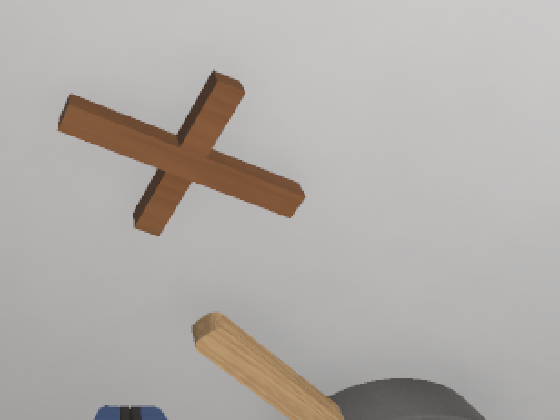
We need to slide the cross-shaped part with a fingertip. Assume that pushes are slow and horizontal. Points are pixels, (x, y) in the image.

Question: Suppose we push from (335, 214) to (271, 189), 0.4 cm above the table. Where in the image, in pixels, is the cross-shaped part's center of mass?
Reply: (184, 158)

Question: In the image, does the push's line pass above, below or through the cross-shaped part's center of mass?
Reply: Through it

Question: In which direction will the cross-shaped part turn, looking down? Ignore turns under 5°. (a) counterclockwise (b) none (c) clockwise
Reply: b
